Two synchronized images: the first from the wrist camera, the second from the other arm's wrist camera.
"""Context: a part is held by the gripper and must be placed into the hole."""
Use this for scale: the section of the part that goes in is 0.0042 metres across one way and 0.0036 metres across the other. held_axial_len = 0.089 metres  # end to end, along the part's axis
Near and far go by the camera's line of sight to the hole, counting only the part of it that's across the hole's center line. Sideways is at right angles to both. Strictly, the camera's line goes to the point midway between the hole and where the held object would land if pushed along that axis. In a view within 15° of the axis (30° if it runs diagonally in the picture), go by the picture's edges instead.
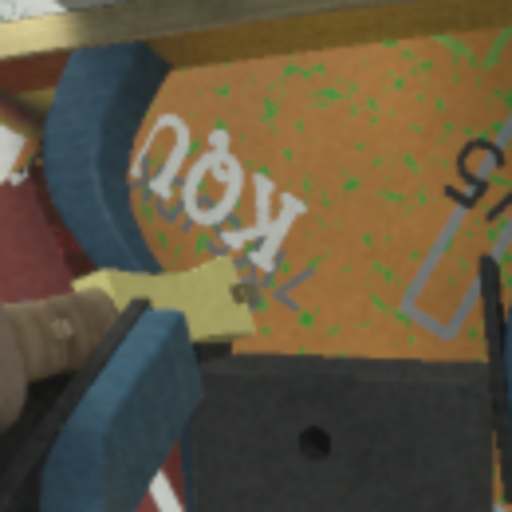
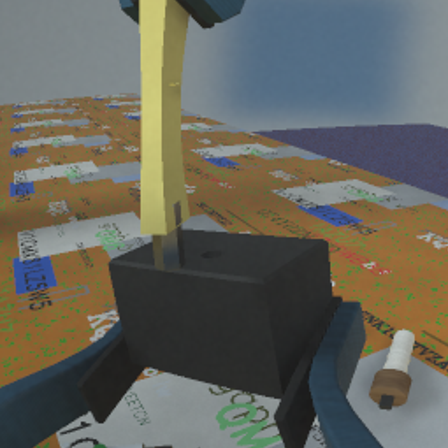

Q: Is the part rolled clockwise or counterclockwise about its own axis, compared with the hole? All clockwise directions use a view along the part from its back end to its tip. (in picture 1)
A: counterclockwise
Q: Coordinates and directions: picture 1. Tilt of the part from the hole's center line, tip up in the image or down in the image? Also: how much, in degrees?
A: 1 degree up
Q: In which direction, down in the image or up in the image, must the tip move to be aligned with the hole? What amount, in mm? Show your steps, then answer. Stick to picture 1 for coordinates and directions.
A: Tip at (247, 294), hole at (314, 444)
Gap along the axis ≈ 4.2 mm
Pushed straight in, it lands at (258, 292)
Its miss has a component of 161.5 px up in the image
Scale that way ≈ 8.78 px/mm
Offset = 161.5 / 8.78 = 18.4 mm
=> 18.4 mm down
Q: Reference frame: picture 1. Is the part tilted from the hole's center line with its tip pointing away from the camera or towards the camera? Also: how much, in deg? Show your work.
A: Tip at (247, 294)
30 mm back along its center line: (124, 320)
If it were straight, that would be at (136, 310)
The difference has a component of 14.4 px away from the camera
At about 10.08 px/mm, that's 14.4 / 10.08 = 1.4 mm
Its back end leans asin(1.4 / 30) = 3° that way, so its tip points towards the camera
=> 3 degrees towards
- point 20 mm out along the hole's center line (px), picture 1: (260, 478)
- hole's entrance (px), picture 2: (212, 254)
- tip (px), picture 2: (170, 266)
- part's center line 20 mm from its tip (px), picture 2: (161, 108)
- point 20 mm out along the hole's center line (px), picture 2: (201, 130)
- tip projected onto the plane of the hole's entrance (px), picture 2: (175, 297)
